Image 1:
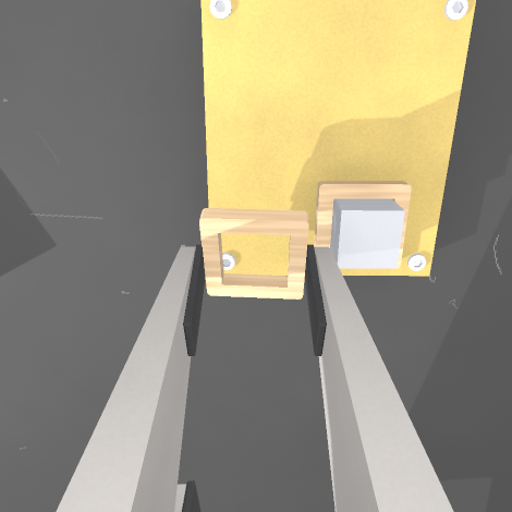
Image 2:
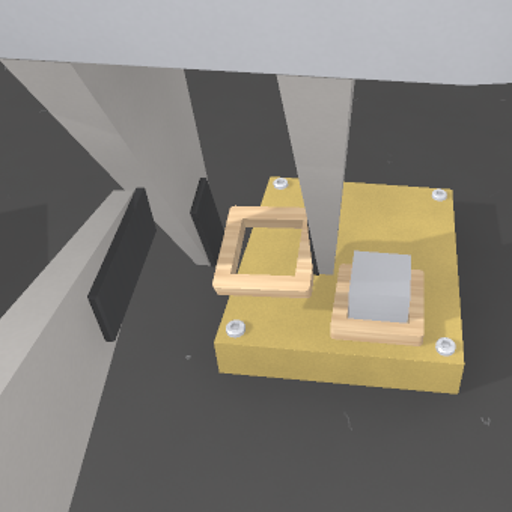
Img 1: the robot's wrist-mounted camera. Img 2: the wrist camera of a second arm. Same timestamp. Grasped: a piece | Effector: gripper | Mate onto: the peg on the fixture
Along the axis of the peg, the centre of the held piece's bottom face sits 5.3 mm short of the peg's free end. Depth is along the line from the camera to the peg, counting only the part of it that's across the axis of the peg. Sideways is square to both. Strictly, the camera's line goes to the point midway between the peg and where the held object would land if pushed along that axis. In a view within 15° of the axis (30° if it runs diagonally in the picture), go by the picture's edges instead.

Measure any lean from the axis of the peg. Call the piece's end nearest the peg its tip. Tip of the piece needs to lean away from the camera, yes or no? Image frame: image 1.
Yes

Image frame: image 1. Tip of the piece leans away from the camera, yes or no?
No

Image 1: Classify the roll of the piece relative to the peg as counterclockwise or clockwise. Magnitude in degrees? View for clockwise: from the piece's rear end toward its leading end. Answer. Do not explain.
0.2 degrees counterclockwise

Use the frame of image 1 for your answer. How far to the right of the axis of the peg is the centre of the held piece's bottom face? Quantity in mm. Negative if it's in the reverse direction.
-32.3

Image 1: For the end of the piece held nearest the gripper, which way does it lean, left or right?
left

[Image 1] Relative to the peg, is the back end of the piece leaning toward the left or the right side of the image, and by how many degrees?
Toward the left side, 9.8 degrees
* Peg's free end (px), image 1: [370, 240]
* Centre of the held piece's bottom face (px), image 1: [255, 250]
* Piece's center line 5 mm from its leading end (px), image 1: [254, 261]
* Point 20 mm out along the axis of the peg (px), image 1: [389, 267]
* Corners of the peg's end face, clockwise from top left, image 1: [341, 210], [404, 210], [397, 268], [336, 268]
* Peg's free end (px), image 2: [381, 273]
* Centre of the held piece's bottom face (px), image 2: [270, 254]
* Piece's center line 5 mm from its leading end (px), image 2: [267, 246]
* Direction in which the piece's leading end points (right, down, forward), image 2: [0.07, 0.58, 0.81]
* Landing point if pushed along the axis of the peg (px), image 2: [271, 267]
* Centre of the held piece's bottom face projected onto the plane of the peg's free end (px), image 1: [255, 243]

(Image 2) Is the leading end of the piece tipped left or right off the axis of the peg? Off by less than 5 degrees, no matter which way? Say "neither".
Right

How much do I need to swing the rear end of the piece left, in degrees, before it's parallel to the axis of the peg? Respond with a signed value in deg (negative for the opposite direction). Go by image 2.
-6.1
